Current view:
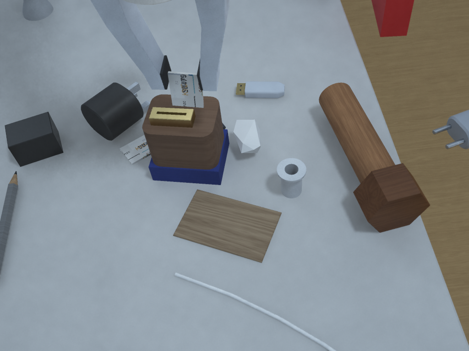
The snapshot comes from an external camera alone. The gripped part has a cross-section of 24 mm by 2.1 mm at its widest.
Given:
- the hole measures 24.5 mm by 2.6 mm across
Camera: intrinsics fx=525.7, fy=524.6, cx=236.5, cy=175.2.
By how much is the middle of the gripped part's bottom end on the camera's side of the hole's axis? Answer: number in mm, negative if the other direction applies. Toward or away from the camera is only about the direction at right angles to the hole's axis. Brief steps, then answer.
Leading end at [188, 105], hole at [171, 113]
Gap along the axis ≈ 17.1 mm
Pushed straight in, it lands at [191, 121]
Its miss has a component of 12.2 px nearer to the camera
Scale that way ≈ 0.89 px/mm
Offset = 12.2 / 0.89 = 13.7 mm
Final answer: 13.7
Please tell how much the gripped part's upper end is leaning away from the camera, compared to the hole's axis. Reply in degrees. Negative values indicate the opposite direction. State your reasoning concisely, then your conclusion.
Leading end at [188, 105]
30 mm back along its center line: [184, 75]
If it were straight, that would be at [181, 76]
The difference has a component of 0.1 px further from the camera
At about 0.92 px/mm, that's 0.1 / 0.92 = 0.1 mm
Its upper end leans asin(0.1 / 30) = 0° that way
Final answer: 0
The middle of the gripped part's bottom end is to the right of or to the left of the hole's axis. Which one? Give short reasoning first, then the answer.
Leading end at [188, 105], hole at [171, 113]
Gap along the axis ≈ 17.1 mm
Pushed straight in, it lands at [191, 121]
Its miss has a component of 17.8 px to the right
Scale that way ≈ 1.26 px/mm
Offset = 17.8 / 1.26 = 14.1 mm
Final answer: right
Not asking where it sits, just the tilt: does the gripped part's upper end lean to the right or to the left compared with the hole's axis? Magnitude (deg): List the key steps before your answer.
Leading end at [188, 105]
30 mm back along its center line: [184, 75]
If it were straight, that would be at [181, 76]
The difference has a component of 2.8 px to the right
At about 1.4 px/mm, that's 2.8 / 1.4 = 2.0 mm
Its upper end leans asin(2.0 / 30) = 4° that way, so its leading end points to the left
Final answer: 4° right
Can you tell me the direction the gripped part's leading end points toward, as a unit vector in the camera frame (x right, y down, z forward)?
[0.01, 0.63, 0.78]
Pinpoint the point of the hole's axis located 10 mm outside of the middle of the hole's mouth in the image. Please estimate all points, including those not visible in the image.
[169, 104]
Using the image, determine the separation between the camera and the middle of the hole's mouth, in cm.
42.8 cm
